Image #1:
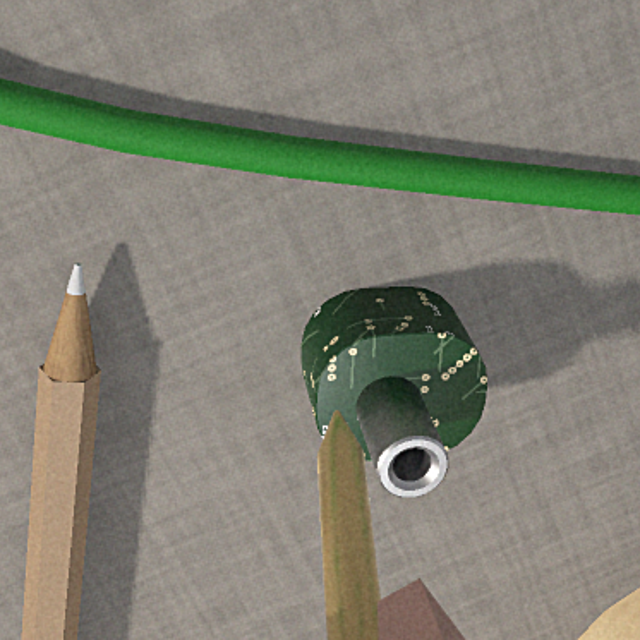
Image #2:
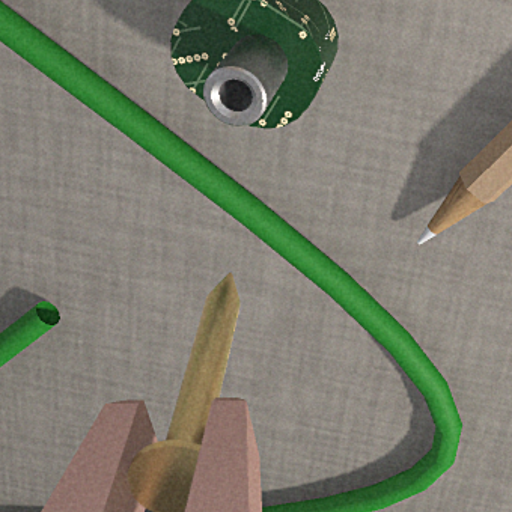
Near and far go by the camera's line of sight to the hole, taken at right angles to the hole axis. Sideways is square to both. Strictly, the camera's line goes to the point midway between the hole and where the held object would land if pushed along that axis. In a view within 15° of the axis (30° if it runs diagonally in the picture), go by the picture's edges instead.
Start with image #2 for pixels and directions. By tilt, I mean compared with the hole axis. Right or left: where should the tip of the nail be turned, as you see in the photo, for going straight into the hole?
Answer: right
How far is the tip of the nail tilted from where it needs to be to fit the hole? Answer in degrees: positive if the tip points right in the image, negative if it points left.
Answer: -7°
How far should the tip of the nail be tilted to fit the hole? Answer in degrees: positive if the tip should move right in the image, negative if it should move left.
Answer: +7°
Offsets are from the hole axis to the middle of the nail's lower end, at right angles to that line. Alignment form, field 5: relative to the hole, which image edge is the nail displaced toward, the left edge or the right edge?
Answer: Right edge
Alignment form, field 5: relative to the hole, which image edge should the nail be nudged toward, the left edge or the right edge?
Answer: Left edge
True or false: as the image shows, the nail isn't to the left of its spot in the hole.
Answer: True
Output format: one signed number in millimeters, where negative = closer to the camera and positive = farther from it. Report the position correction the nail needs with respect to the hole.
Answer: -20
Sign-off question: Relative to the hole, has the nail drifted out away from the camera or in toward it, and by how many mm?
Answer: Out away from the camera, 20 mm
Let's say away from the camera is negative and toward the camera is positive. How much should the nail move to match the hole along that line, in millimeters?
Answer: +20 mm
